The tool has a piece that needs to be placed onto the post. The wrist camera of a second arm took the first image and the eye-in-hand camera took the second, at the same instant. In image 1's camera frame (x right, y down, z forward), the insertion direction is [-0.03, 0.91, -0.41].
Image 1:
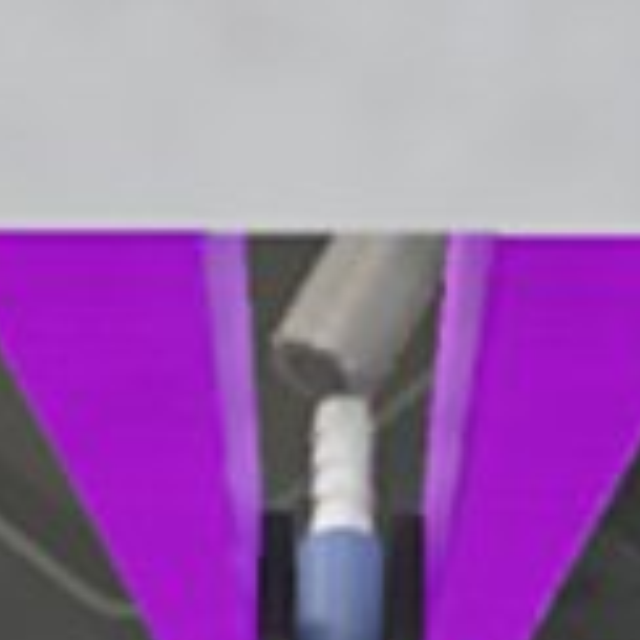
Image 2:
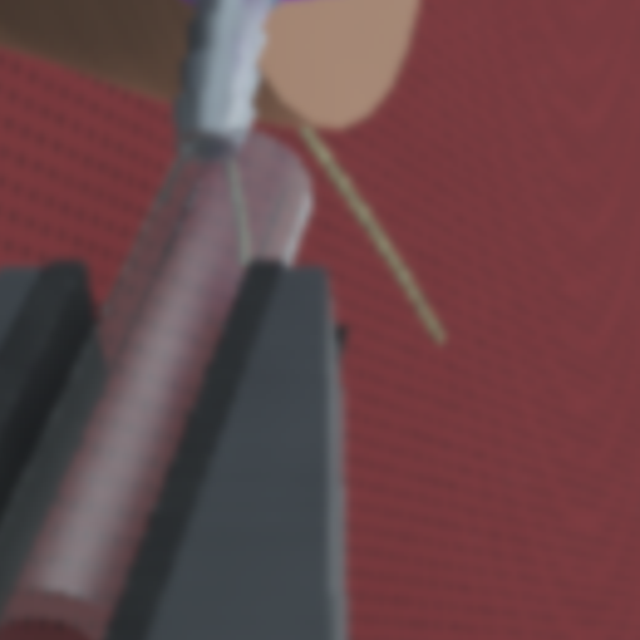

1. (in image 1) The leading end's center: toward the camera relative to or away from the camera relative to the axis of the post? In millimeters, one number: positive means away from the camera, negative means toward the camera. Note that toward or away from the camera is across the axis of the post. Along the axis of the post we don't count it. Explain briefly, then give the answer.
Image 1: leading end at (318, 376), post at (344, 411)
Image 2: leading end at (241, 186), post at (206, 147)
Let g be the gap along the axis, d the offset away from image 1's camera, and s the offset to the right in image 1
s ≈ -2.2 mm
In image 1 it looks 3.0 mm out along the axis: 0.83 g - 0.56 d = 3.0
In image 2 it looks 2.8 mm across the axis (right is positive): -0.87 d - 0.49 s = 2.8
Solving: g = 2.3 mm, d = -2.0 mm
=> -2.0
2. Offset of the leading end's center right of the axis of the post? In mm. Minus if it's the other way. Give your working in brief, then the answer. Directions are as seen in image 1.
Leading end at (318, 376), post at (344, 411)
Gap along the axis ≈ 2.2 mm
Pushed straight on, it lands at (318, 398)
Its miss has a component of 26.1 px left
Scale that way ≈ 11.67 px/mm
Offset = 26.1 / 11.67 = 2.2 mm
=> -2.2
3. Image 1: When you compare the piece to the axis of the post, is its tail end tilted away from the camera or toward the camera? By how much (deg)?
5° toward
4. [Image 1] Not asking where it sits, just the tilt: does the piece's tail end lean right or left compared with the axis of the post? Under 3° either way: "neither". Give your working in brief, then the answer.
Leading end at (318, 376)
10 mm back along its center line: (371, 287)
If it were straight, that would be at (320, 282)
The difference has a component of 50.3 px right
At about 11.44 px/mm, that's 50.3 / 11.44 = 4.4 mm
Its tail end leans asin(4.4 / 10) = 26° that way, so its leading end points left
=> Right
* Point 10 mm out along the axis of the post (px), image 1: (345, 317)
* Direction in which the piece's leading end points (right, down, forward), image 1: [-0.46, 0.84, -0.28]
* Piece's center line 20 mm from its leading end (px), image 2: (169, 361)
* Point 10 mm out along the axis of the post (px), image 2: (185, 272)
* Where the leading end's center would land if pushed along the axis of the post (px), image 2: (245, 159)
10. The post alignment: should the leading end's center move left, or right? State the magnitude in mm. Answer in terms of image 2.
2.8 mm left
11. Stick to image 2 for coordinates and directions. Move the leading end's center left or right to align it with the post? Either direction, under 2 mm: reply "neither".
Left
